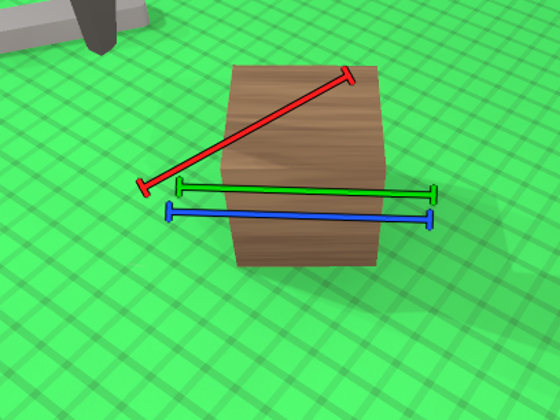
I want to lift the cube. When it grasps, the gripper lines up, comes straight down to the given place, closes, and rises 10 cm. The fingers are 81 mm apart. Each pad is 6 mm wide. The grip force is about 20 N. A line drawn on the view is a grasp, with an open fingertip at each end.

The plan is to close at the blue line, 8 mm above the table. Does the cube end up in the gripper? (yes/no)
yes
